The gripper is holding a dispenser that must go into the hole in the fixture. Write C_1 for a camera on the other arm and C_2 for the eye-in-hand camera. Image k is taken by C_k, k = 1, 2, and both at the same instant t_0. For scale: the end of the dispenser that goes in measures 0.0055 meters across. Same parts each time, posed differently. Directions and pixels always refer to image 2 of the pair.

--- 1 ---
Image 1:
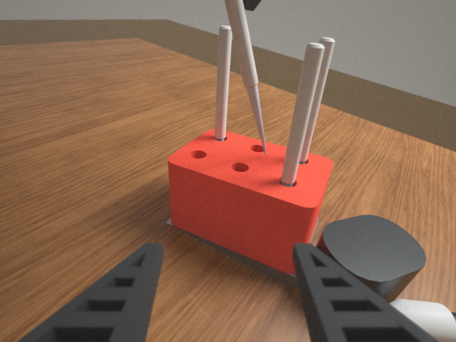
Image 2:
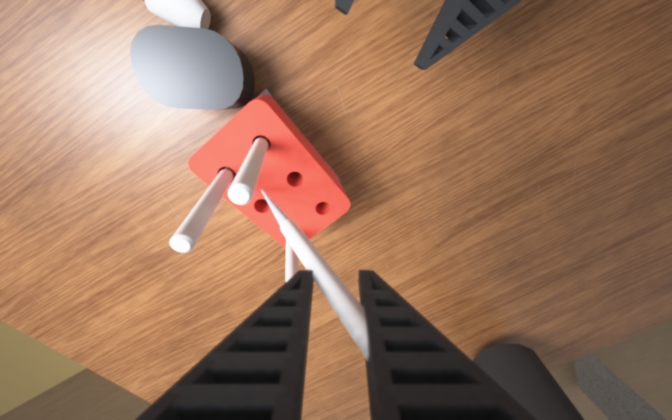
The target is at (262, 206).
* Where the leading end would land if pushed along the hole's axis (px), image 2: (262, 188)
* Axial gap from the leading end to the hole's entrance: 2.1 mm

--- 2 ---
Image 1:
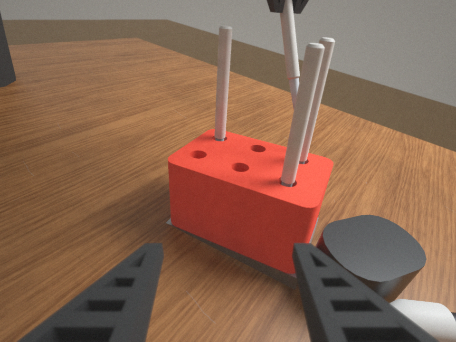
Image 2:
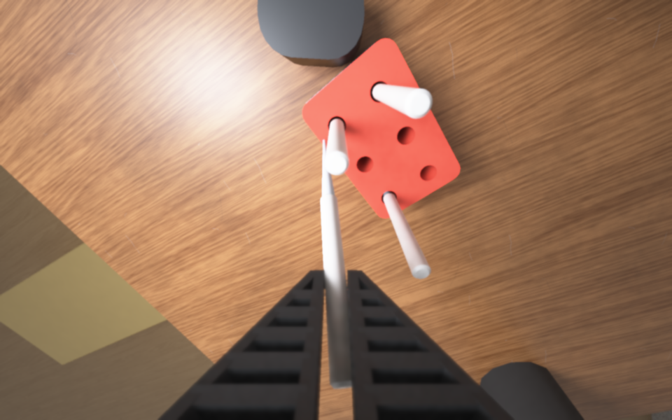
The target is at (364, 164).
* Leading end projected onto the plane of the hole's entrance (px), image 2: (324, 140)
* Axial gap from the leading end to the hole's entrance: 0.4 mm

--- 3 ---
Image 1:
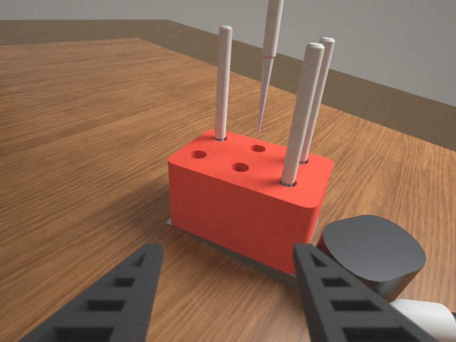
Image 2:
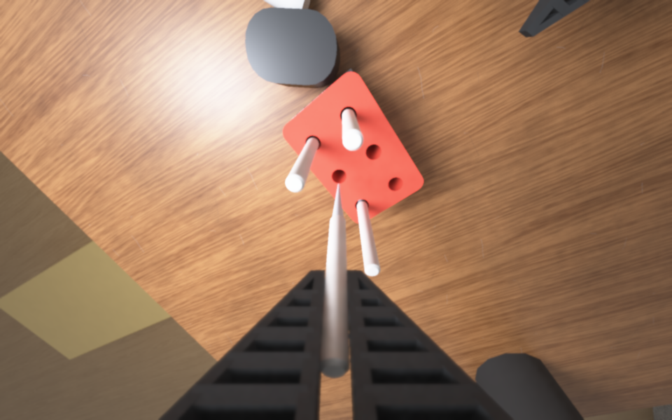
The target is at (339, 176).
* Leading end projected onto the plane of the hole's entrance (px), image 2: (339, 178)
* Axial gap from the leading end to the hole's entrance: 9.4 mm

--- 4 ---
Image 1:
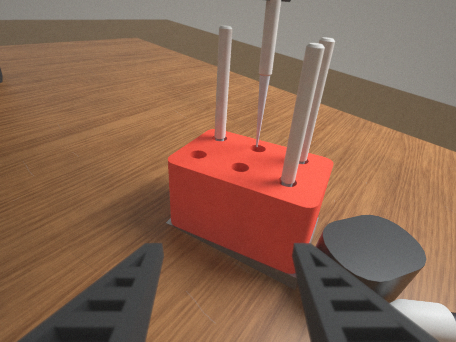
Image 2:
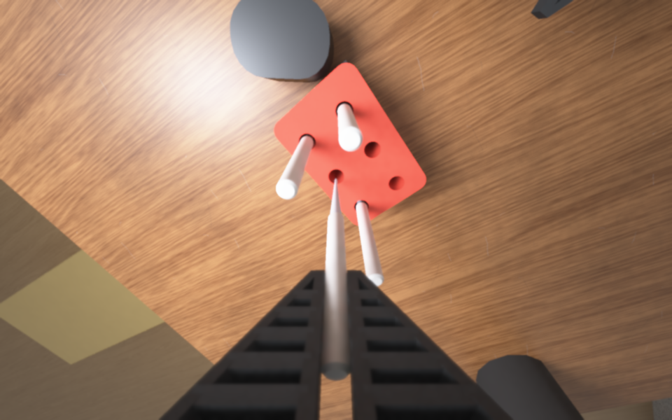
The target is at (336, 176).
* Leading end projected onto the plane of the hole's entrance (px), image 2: (336, 179)
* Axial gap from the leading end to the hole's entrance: 0.2 mm
